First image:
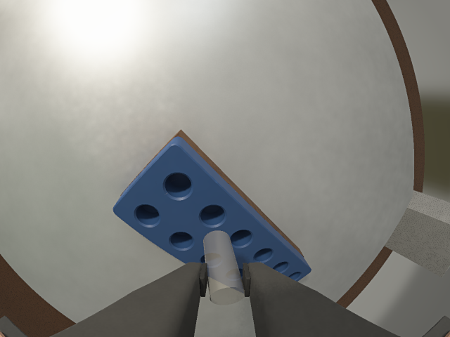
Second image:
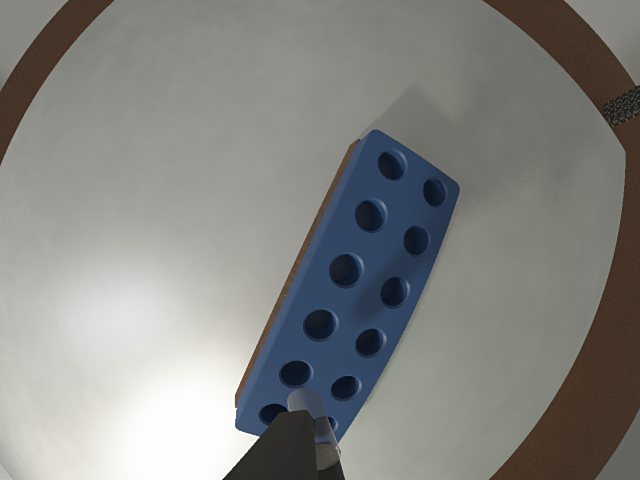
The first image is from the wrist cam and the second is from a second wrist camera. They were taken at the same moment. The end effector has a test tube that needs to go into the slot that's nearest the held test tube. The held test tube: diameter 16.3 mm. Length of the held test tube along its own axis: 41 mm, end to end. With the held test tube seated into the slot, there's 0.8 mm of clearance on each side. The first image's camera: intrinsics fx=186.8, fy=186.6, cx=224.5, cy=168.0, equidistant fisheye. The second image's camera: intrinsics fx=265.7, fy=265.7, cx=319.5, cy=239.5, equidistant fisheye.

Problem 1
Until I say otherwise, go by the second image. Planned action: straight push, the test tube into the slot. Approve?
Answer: Yes. It's lined up and straight, so push it straight in.
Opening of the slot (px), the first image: [212, 216]
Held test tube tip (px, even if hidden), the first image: [216, 239]
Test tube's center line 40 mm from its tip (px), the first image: [227, 294]
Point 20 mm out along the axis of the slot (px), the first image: [216, 234]
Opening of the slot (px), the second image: [296, 374]
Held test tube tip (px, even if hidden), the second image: [303, 399]
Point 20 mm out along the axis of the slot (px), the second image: [301, 393]
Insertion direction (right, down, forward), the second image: [-0.20, -0.03, 0.98]
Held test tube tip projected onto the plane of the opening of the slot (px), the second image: [297, 375]
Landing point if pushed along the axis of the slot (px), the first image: [212, 216]
